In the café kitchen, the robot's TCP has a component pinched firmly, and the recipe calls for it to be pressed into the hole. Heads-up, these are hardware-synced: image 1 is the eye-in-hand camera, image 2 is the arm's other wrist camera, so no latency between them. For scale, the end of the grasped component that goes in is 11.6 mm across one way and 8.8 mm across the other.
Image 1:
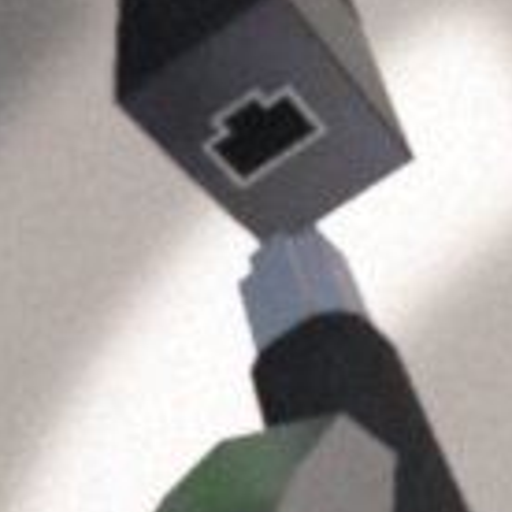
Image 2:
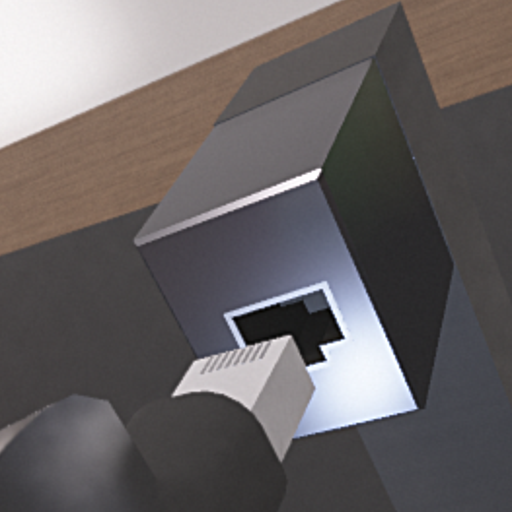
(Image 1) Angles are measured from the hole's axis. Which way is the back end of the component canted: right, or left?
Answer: It's canted right.
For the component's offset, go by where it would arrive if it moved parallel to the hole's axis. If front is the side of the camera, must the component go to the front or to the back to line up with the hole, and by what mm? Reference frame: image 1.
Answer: To the front, 5.3 mm.
